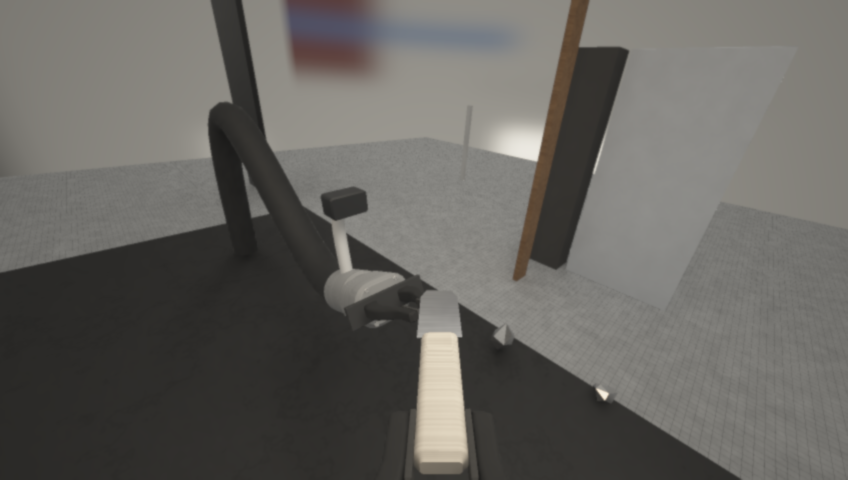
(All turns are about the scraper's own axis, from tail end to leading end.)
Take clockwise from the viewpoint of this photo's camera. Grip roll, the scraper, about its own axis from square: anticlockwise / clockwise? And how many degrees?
0°
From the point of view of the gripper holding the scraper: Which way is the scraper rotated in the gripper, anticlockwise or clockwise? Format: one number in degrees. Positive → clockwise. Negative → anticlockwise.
0
